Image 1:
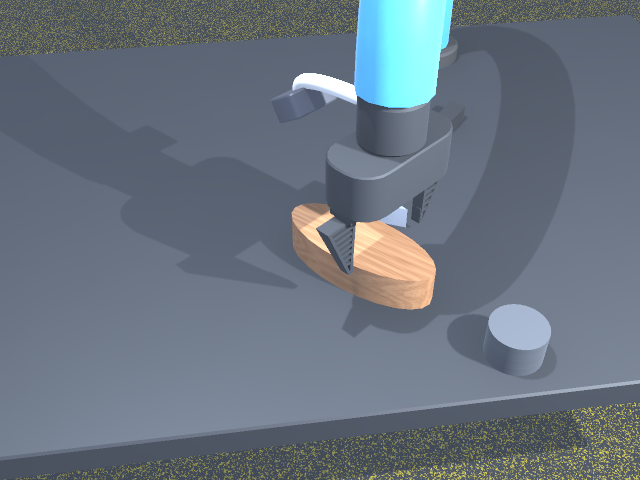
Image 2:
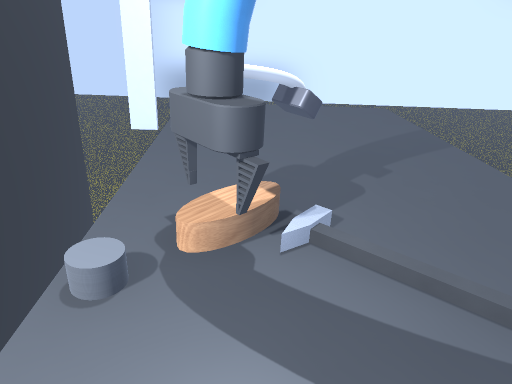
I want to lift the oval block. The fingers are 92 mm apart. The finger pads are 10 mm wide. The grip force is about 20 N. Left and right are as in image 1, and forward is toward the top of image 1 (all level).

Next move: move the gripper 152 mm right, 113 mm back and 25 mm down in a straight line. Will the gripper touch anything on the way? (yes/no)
no
